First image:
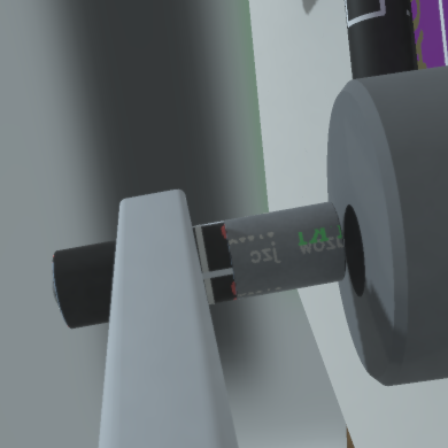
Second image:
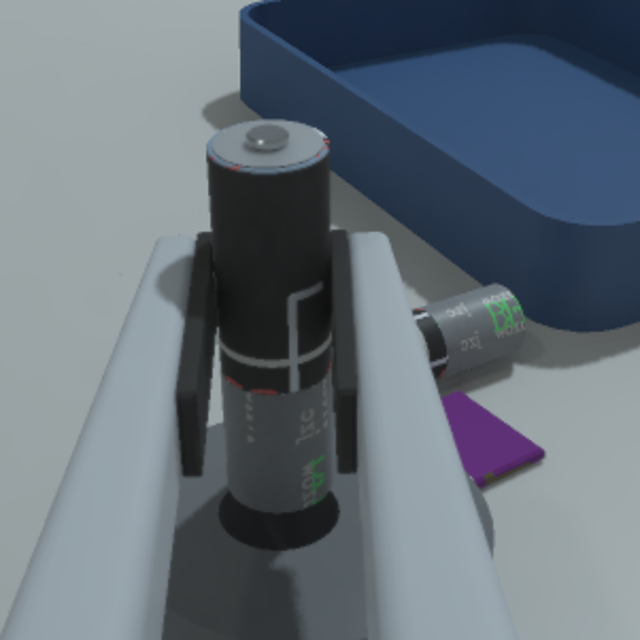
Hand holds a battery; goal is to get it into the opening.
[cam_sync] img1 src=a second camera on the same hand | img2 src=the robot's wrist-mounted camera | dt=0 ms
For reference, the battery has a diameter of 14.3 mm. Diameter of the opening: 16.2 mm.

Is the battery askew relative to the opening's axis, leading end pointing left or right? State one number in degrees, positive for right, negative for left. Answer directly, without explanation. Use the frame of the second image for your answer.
+1
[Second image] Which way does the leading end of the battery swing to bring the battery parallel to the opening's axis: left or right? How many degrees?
1° left
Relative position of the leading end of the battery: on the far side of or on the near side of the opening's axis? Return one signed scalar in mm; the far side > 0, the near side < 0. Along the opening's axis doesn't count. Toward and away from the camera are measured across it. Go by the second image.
+4
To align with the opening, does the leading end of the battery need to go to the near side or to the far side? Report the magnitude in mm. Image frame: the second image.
4 mm to the near side
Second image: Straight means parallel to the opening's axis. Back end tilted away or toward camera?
toward
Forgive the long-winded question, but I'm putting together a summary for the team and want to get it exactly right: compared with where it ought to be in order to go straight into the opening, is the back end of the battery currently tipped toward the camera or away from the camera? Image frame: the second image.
Toward
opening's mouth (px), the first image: (353, 251)
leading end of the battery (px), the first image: (337, 241)
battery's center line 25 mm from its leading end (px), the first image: (199, 265)
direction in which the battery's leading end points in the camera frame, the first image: [0.98, -0.17, -0.02]
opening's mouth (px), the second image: (279, 510)
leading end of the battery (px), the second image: (280, 480)
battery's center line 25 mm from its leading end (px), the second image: (274, 325)
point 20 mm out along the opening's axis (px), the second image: (278, 385)
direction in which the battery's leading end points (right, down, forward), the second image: [0.00, 0.85, 0.53]
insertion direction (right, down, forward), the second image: [-0.02, 0.86, 0.50]
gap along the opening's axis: 2 mm
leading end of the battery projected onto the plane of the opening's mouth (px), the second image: (280, 493)
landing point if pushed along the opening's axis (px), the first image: (349, 239)
